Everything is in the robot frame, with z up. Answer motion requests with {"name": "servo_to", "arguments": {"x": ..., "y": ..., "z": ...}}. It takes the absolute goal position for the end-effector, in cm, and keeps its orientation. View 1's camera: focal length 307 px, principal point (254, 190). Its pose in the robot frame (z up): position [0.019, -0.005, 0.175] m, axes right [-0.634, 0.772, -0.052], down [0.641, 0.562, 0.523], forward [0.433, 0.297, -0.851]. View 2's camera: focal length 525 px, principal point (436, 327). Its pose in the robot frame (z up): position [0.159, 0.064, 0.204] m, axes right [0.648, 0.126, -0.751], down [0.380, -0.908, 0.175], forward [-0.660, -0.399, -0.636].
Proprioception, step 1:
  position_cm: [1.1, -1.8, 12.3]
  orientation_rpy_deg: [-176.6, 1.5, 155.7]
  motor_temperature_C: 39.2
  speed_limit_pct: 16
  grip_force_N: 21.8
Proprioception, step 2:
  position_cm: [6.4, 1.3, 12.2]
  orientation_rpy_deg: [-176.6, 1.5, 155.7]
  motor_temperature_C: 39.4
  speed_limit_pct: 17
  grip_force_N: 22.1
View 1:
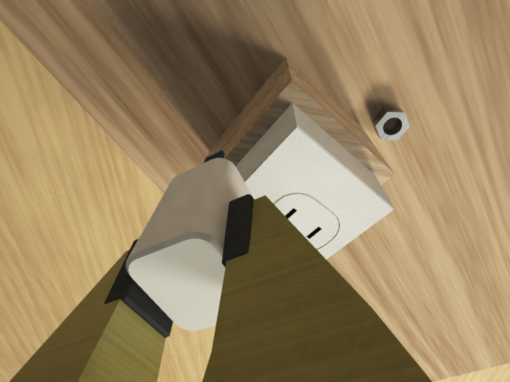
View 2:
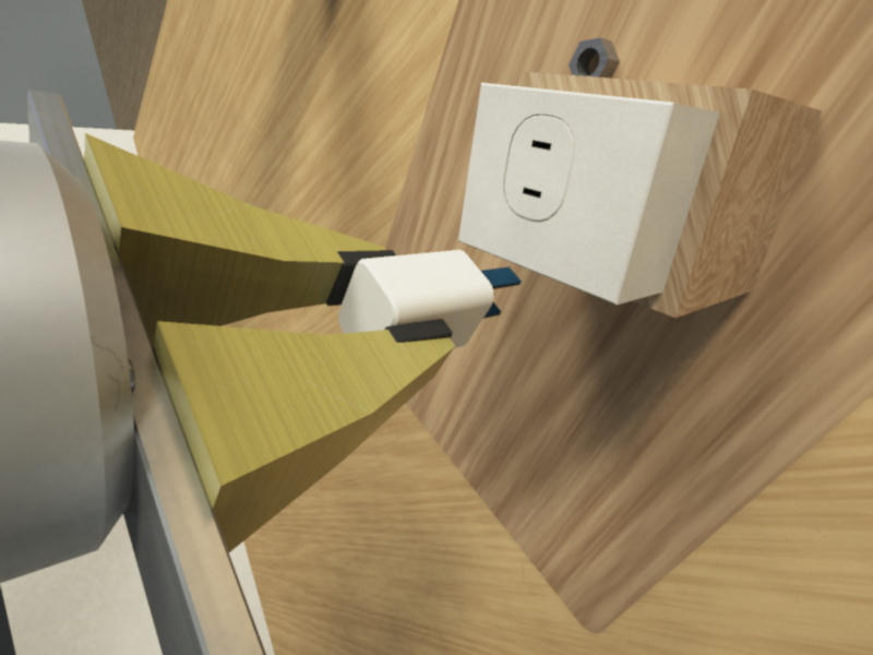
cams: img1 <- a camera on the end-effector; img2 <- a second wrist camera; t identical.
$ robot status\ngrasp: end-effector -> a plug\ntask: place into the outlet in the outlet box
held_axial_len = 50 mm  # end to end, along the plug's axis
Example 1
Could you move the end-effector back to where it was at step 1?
{"name": "servo_to", "arguments": {"x": 1.1, "y": -1.8, "z": 12.3}}
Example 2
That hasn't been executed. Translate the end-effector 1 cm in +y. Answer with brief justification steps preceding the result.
Now at [6.4, 1.3, 12.2]
Move by [0.0, 1.0, 0.0]
x: 6.4 + 0.0 = 6.4
y: 1.3 + 1.0 = 2.3
z: 12.2 + 0.0 = 12.2
=> {"name": "servo_to", "arguments": {"x": 6.4, "y": 2.3, "z": 12.2}}
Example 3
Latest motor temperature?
39.4 C
